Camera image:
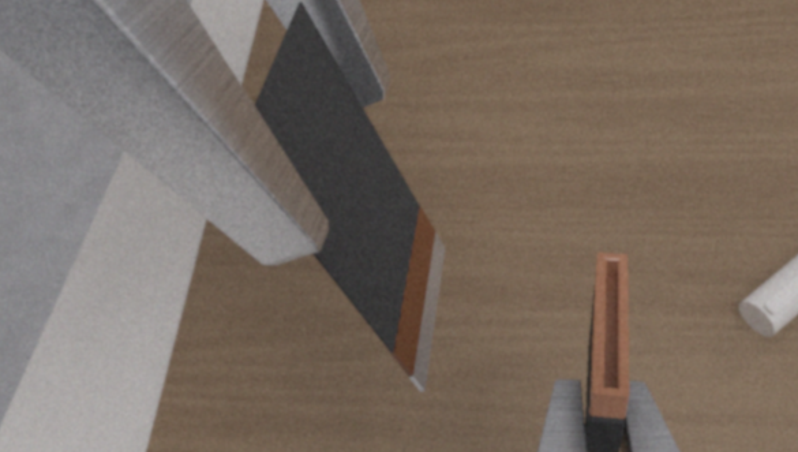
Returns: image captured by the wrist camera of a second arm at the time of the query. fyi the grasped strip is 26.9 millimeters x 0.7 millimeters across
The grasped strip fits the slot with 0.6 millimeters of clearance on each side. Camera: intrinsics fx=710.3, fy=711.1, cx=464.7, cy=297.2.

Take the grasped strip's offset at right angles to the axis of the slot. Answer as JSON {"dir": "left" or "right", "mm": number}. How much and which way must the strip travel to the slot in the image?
{"dir": "right", "mm": 27.3}

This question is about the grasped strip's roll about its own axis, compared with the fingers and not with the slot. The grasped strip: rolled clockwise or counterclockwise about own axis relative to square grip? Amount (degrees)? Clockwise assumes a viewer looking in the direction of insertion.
1° clockwise

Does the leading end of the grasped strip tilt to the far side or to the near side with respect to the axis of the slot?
far side

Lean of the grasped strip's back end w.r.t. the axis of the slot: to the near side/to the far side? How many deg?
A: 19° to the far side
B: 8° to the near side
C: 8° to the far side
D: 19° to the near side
B

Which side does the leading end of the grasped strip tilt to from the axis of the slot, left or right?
right

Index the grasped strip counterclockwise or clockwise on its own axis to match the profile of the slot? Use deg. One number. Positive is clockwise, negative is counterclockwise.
2

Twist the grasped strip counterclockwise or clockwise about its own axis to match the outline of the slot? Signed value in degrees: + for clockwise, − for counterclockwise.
2

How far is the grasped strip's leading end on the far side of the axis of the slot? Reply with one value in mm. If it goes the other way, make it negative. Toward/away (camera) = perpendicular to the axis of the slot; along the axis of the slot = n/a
-3.8

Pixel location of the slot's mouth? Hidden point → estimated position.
(611, 317)

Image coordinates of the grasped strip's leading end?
(433, 314)

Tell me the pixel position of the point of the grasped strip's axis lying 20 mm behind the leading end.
(374, 225)

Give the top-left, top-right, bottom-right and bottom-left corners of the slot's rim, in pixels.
(606, 258), (618, 259), (618, 387), (603, 386)

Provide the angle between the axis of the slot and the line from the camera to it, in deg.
46

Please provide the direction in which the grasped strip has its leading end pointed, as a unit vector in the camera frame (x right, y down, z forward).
[0.35, 0.60, 0.72]

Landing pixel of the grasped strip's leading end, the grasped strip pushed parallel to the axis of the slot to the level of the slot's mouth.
(435, 331)

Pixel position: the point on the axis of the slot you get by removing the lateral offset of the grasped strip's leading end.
(614, 299)

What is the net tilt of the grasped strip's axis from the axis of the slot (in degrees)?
19
